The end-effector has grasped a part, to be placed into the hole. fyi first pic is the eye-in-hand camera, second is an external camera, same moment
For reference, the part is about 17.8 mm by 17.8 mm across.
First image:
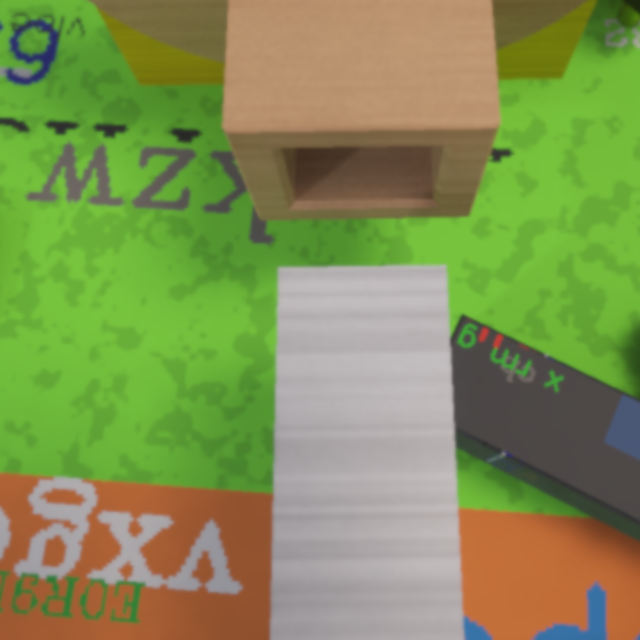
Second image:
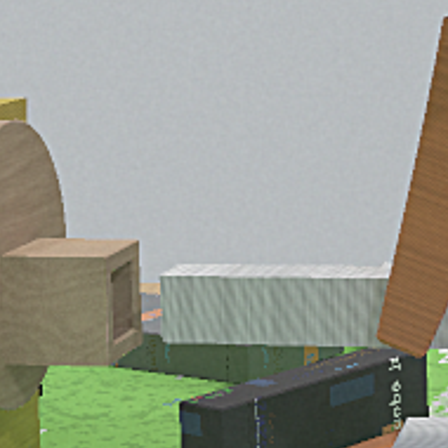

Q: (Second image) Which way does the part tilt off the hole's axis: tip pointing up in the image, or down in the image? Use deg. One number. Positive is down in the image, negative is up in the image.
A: 0.0
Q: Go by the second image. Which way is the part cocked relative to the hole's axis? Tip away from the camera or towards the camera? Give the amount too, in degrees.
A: 0.0 degrees
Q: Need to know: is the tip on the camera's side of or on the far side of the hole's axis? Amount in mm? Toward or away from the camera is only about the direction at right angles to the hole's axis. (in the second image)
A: camera's side, 0.1 mm
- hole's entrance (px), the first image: (363, 180)
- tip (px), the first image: (363, 287)
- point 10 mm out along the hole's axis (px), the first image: (364, 259)
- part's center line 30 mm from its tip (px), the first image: (367, 567)
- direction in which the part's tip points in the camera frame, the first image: [-0.01, -0.94, 0.33]
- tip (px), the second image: (170, 302)
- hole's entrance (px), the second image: (124, 301)
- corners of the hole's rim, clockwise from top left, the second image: (112, 274), (133, 262), (136, 328), (114, 342)
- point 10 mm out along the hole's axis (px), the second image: (159, 302)
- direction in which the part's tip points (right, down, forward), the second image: [-0.96, 0.04, 0.29]
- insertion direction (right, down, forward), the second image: [-0.96, 0.04, 0.29]
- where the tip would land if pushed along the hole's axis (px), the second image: (124, 301)
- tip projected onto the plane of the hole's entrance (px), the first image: (362, 180)
